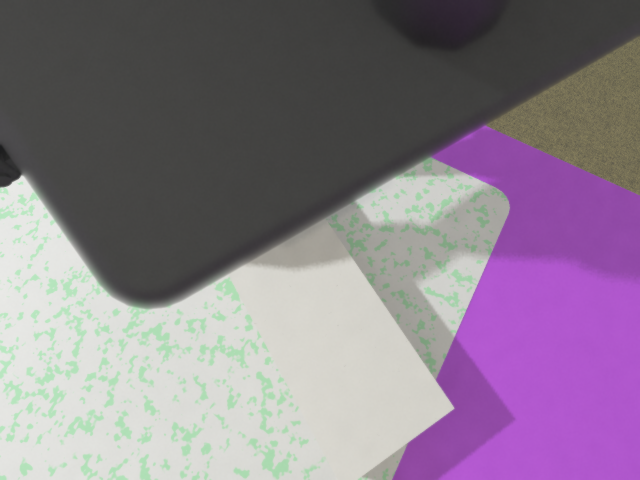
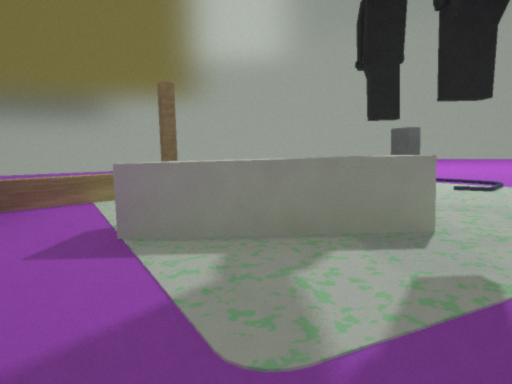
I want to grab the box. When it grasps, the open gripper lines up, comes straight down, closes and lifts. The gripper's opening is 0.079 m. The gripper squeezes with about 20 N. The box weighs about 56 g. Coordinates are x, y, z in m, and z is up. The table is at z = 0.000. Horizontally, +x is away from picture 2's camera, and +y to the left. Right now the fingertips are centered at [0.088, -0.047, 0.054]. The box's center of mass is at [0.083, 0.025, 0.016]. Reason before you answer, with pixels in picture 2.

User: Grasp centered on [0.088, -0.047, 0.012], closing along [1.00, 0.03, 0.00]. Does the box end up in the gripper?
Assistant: Open fingertips: [385, 188] and [455, 206]
Their height above the table: 0.012 m
Way in: clear.
The fingers overlap it by 0.021 m from their tips.
Width at the pads: 0.048 m
Once gripped, the pads press on it head-on.
Weight: about 56 g
Center of mass: [272, 192], 0.068 m horizontally from the middle of where it's gripped
The pads can hold that.
Answer: Yes.
